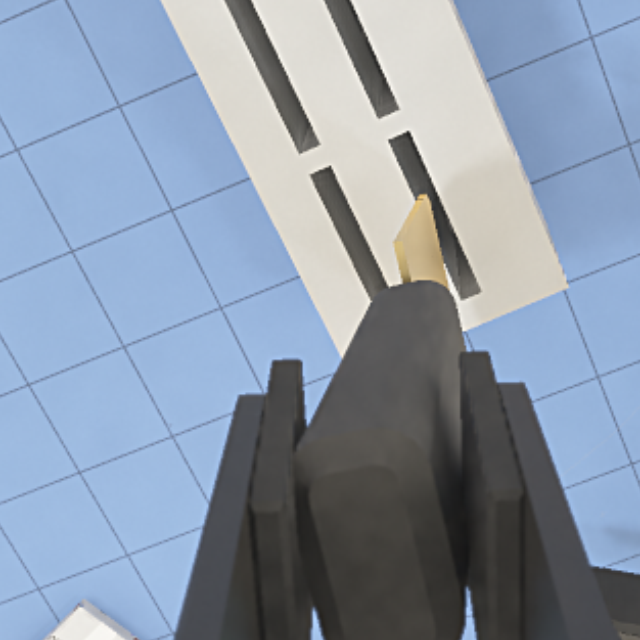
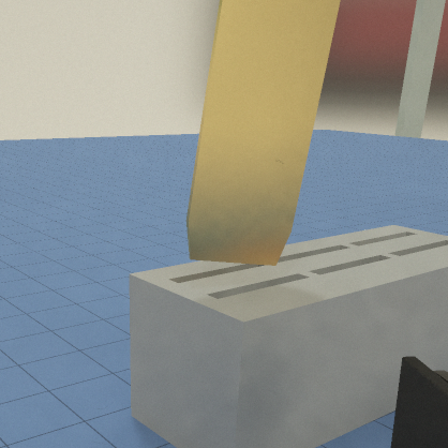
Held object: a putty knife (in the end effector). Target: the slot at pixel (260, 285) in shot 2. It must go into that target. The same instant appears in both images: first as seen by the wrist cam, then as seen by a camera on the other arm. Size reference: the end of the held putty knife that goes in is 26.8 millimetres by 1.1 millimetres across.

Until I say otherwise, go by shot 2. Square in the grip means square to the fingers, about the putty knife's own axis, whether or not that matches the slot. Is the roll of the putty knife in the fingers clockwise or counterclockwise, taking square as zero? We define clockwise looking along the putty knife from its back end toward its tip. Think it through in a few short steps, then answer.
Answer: Across its tip, its midline runs from (191, 259) to (273, 265)
Square in the fingers, that would run from (188, 257) to (278, 267)
So it's rolled about 11° counterclockwise
Final answer: Counterclockwise

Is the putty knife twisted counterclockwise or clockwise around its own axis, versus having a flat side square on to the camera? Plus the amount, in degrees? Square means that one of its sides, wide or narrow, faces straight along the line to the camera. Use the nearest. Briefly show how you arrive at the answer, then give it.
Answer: Across its tip, its midline runs from (191, 259) to (273, 265)
Square to the camera, that would run from (186, 254) to (282, 271)
So it's rolled about 34° counterclockwise
Final answer: 34° counterclockwise

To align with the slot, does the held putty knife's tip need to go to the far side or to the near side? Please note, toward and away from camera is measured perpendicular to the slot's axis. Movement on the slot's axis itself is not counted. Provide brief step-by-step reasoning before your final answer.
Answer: Shot 2: tip at (234, 262), slot at (260, 285)
Shot 1: tip at (443, 271), slot at (436, 218)
Let g be the gap along the axis, d the offset away from shot 2's camera, and s the offset to the right in shot 2
s ≈ -6.3 mm
In shot 2 it looks 4.6 mm out along the axis: 0.96 g + 0.29 d + 0.01 s = 4.6
In shot 1 it looks 0.7 mm across the axis (right is positive): -0.91 d + 0.42 s = 0.7
Solving: g = 6.0 mm, d = -3.7 mm
Final answer: Far side

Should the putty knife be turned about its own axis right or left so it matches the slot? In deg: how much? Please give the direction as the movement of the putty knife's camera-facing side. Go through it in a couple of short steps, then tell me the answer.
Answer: Across its tip, its midline runs from (191, 259) to (273, 265)
Matched to the slot, that would run from (197, 261) to (267, 263)
So it's rolled about 11° left
Final answer: 11° right

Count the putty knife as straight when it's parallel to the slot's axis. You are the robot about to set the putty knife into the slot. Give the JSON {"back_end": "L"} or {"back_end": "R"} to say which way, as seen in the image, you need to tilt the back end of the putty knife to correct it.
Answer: {"back_end": "L"}

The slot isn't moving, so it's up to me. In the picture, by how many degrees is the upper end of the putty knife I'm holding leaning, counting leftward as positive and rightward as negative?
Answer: -7°

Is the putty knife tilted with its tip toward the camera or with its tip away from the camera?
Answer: It's tilted 6° with its tip toward the camera.

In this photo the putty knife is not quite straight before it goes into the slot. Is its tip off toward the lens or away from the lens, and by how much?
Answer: Toward the lens, 6°

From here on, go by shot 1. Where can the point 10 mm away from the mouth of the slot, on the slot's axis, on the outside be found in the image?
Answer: (437, 235)

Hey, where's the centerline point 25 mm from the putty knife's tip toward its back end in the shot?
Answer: (437, 298)

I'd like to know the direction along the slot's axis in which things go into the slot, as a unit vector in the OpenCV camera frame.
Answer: [-0.03, -0.39, 0.92]

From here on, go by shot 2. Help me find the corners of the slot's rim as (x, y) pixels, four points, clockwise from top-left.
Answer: (206, 294), (298, 273), (310, 277), (217, 298)

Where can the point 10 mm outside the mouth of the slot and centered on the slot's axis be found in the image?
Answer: (264, 242)

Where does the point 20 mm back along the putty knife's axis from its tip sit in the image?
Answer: (251, 168)

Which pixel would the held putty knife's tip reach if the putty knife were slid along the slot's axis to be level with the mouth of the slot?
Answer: (232, 288)

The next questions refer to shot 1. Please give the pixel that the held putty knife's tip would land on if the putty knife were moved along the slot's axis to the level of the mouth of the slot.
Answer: (443, 260)

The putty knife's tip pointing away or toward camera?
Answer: away
